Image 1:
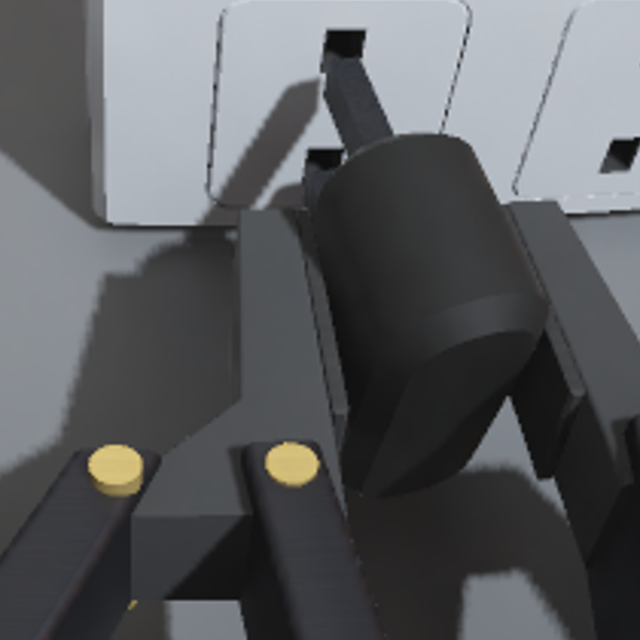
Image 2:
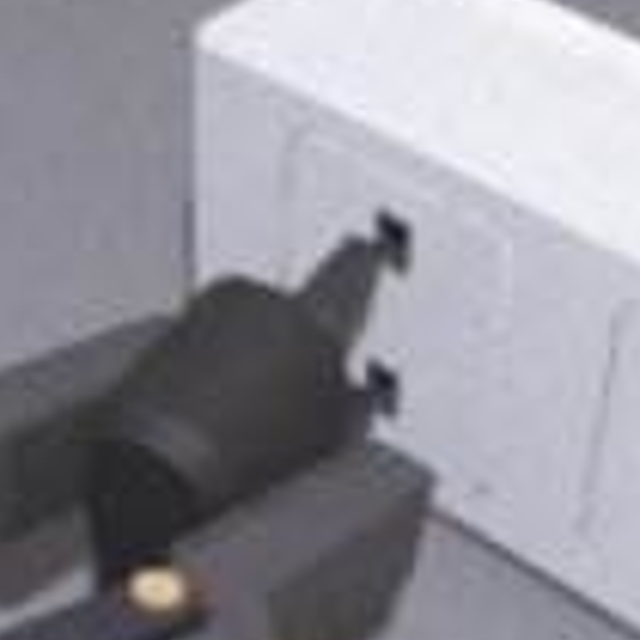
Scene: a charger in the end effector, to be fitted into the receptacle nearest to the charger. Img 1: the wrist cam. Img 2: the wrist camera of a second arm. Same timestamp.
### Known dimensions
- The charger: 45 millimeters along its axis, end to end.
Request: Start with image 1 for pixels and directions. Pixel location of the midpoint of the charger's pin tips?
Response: (328, 130)
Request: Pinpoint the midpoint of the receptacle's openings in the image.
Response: (332, 112)
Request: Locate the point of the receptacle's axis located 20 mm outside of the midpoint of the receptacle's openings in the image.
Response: (351, 226)
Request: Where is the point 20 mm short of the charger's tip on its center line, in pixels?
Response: (375, 250)
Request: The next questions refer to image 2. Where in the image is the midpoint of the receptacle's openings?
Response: (386, 319)
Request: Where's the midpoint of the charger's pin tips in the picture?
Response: (363, 331)
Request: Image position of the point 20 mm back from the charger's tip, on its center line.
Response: (275, 434)
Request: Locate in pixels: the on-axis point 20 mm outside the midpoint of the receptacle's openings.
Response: (272, 402)
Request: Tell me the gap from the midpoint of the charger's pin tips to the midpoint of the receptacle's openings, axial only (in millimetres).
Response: 3.1
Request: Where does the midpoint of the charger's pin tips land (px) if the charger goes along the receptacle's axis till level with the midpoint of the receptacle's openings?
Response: (380, 319)
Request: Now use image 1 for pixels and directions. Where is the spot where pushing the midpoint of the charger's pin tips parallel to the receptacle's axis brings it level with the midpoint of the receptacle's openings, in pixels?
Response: (325, 114)
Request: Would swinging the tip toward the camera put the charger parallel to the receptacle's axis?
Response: No
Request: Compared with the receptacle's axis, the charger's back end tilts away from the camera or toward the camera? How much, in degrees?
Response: 5° away
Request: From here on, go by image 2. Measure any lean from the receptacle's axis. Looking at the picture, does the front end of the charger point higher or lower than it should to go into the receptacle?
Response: higher
